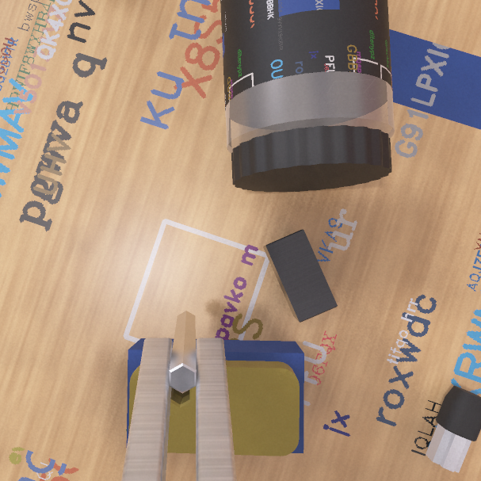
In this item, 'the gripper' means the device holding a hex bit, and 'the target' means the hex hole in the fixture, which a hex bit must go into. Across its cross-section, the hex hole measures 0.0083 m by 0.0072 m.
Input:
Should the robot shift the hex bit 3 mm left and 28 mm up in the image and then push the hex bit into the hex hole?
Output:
No. That move goes the wrong way. Tilt the hex bit's rear end 5° left and 6° up in the image, pivoting on its tip. Shift the hex bit 3 mm left and 28 mm down in the image. Then slide it straight in.

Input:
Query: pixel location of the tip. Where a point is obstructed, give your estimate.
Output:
(186,320)

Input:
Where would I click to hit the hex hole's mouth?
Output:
(180,394)

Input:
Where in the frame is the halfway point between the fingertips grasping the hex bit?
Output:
(184,352)

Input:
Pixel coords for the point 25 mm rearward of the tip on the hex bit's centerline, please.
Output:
(185,340)

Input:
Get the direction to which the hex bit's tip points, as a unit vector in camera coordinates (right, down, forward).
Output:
[-0.05, -0.09, 1.00]

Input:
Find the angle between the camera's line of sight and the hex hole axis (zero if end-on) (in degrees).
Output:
19

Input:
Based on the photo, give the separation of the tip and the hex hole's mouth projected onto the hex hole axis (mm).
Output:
2

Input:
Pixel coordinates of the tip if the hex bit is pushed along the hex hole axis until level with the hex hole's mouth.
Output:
(186,319)

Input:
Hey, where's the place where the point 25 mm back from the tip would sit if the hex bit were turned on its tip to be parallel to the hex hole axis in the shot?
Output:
(177,331)
